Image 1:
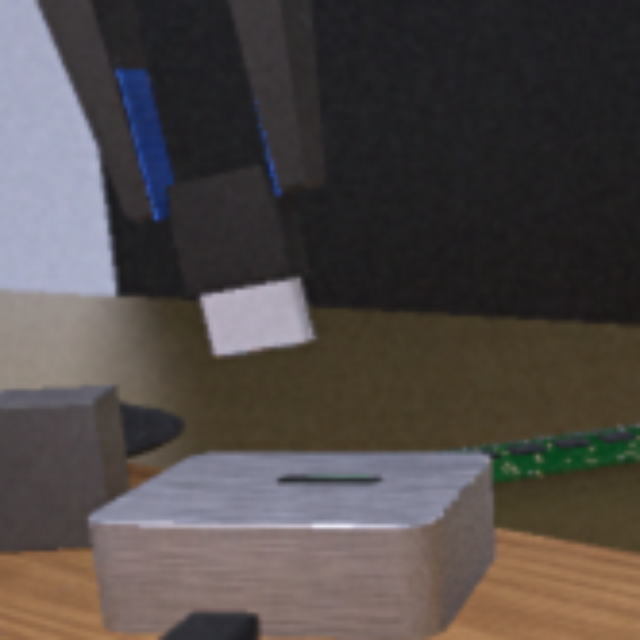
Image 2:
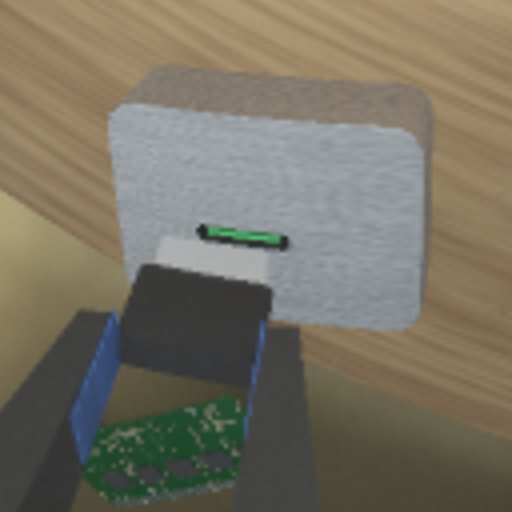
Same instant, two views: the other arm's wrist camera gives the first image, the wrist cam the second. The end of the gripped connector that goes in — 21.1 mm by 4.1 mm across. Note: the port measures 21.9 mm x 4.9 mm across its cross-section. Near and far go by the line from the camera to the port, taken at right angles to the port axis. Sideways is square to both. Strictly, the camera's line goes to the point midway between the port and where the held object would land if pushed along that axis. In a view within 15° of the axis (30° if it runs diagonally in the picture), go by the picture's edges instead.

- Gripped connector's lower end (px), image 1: [264, 347]
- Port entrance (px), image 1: [329, 480]
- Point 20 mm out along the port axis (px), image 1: [320, 385]
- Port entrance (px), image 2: [242, 238]
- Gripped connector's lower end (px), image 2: [214, 252]
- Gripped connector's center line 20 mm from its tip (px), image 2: [198, 316]
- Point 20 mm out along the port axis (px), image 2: [217, 288]
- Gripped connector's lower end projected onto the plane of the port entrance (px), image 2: [256, 174]
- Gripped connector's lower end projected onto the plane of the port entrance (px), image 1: [279, 503]

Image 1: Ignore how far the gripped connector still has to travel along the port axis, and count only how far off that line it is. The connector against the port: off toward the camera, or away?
toward the camera

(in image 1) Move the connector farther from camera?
Yes

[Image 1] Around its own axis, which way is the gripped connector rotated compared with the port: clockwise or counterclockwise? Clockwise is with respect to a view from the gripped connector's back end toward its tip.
Clockwise

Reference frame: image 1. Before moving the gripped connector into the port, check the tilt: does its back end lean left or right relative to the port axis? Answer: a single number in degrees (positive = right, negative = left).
-8

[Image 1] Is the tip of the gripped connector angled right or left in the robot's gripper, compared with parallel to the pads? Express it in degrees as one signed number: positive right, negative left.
0

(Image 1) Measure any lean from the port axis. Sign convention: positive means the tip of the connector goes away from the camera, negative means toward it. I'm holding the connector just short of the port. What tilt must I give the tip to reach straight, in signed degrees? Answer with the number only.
3

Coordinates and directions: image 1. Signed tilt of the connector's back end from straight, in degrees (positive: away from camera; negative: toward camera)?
+3°

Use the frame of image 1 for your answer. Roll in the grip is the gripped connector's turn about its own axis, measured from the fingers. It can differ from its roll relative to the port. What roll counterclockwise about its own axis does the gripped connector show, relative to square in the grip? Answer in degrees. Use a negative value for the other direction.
-9

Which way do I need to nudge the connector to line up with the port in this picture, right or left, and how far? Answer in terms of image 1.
Right, 10 mm

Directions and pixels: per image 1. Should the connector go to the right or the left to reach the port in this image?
The right
